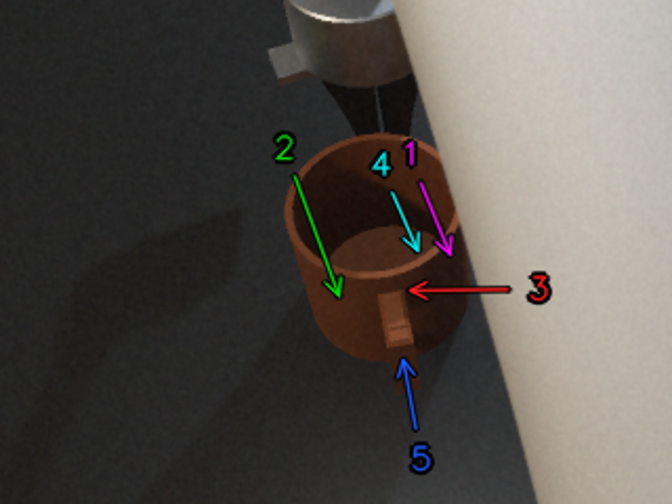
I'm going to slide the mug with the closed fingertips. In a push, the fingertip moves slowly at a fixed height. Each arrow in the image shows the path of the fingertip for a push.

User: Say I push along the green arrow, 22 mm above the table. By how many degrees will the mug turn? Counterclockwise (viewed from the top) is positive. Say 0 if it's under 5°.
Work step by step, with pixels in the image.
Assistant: The push goes from (294, 175) to (338, 295).
In the image, it goes mostly down.
The center of mass is at (386, 265). Projected to the push's height, it's at (388, 277).
The push's line passes left of the center of mass.
Pushing down, left of the center of mass, turns it counterclockwise.
Answer: 22
